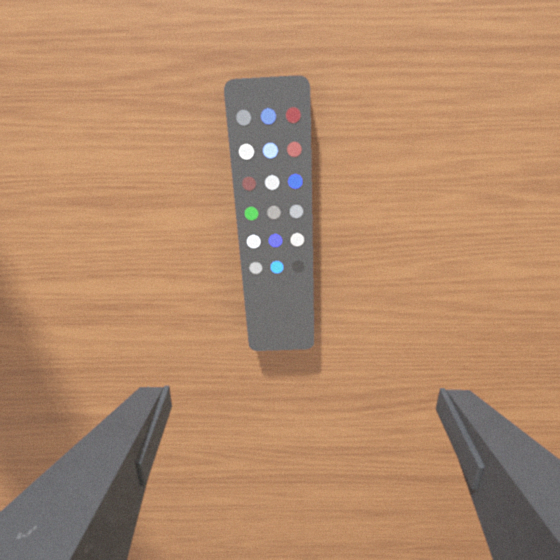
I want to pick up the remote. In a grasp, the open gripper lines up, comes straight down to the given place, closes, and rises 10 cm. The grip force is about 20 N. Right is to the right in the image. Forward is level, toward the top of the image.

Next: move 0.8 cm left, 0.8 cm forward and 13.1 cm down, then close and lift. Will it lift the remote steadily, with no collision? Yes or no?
Yes

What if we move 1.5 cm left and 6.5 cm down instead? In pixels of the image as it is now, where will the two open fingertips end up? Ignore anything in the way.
[171, 292] and [352, 294]

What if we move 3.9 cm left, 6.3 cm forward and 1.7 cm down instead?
[14, 167] and [307, 169]

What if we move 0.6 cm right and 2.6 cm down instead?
[204, 344] and [428, 346]

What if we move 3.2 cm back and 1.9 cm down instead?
[193, 427] and [405, 429]
